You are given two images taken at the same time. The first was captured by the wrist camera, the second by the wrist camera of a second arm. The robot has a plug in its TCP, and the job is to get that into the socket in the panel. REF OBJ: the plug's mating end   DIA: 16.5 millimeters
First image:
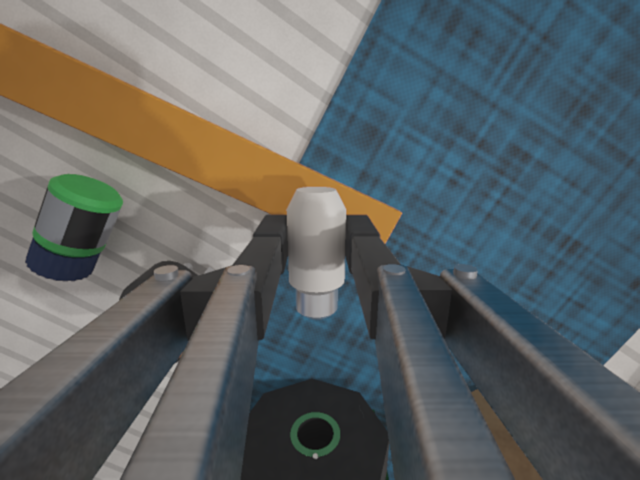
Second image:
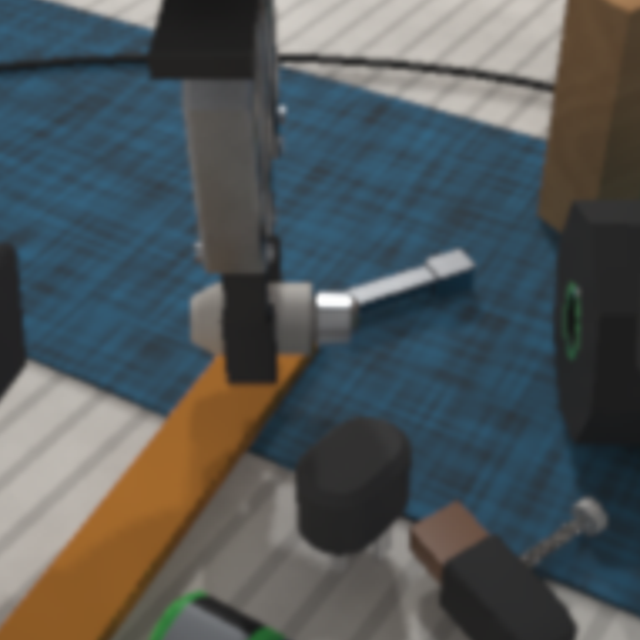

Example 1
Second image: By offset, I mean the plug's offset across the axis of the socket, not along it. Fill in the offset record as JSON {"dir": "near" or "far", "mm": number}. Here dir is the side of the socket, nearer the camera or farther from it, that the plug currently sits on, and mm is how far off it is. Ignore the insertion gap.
{"dir": "far", "mm": 1}

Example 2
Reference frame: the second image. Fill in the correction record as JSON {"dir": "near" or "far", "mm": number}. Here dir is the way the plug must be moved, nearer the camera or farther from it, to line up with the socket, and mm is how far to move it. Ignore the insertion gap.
{"dir": "near", "mm": 1}

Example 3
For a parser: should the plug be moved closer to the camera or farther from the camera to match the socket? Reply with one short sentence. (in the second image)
It should be moved closer to the camera.
